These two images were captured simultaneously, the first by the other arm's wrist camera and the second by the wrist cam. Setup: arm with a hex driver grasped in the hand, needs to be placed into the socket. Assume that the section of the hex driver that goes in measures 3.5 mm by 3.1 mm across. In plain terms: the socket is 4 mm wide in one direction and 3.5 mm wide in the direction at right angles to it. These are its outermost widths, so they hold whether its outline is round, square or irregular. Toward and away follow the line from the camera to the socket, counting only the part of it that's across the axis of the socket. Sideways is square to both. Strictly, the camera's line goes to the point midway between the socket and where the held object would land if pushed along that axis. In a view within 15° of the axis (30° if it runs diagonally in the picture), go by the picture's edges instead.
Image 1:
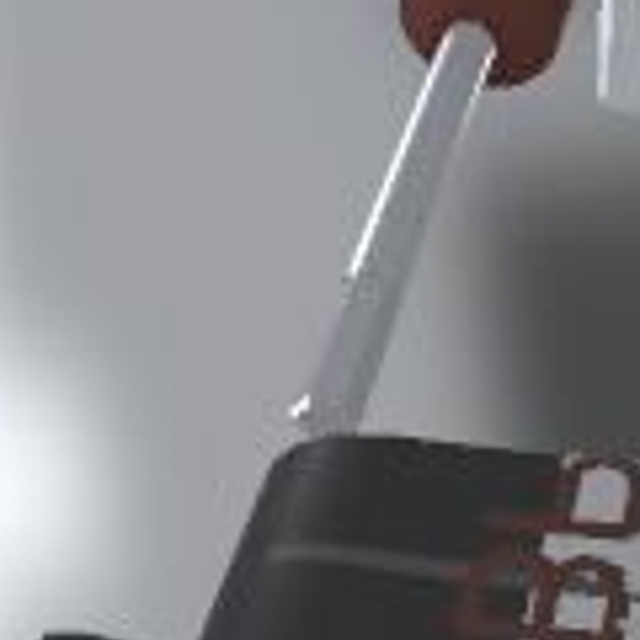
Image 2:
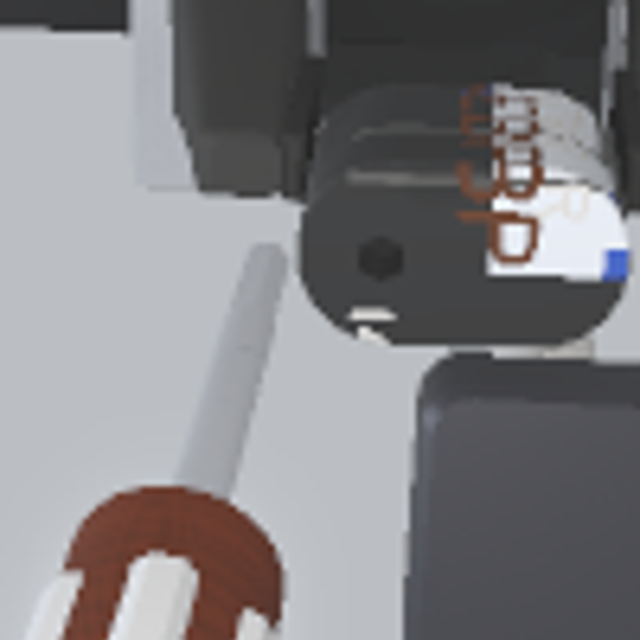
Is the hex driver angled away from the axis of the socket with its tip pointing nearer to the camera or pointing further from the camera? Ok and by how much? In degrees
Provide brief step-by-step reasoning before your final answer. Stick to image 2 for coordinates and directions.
If it were straight, the hex driver would be seen about 28° from end-on
It's seen about 27° from end-on
Its tail end leans 28 - 27 = 1° nearer to the camera, so its tip points further from the camera
Final answer: 1° further
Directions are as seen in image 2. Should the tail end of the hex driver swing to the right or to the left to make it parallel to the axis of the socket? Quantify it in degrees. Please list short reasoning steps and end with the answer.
Tip at (267, 261)
30 mm back along its center line: (200, 490)
If it were straight, that would be at (219, 498)
The difference has a component of 19.4 px to the left
At about 17.51 px/mm, that's 19.4 / 17.51 = 1.1 mm
Its tail end leans asin(1.1 / 30) = 2° that way, so its tip points to the right
Final answer: 2° right
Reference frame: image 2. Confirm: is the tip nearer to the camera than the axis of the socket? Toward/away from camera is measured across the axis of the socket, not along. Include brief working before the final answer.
Image 2: tip at (267, 261), socket at (381, 258)
Image 1: tip at (323, 424), socket at (406, 539)
Let g be the gap along the axis, d the offset away from image 2's camera, and s the offset to the right in image 2
s ≈ -8.2 mm
In image 2 it looks 1.0 mm out along the axis: 0.45 g + 0.89 d + 0.05 s = 1.0
In image 1 it looks 4.2 mm out along the axis: 0.83 g + 0.5 d + 0.26 s = 4.2
Solving: g = 9.6 mm, d = -3.3 mm
Final answer: Yes
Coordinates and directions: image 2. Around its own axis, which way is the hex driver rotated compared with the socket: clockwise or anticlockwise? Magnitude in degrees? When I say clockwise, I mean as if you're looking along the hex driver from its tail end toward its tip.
16° clockwise
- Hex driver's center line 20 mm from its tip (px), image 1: (413, 185)
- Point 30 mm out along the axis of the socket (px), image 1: (542, 135)
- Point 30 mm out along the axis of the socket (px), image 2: (362, 475)
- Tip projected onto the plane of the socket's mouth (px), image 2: (279, 203)
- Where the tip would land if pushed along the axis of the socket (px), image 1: (266, 568)
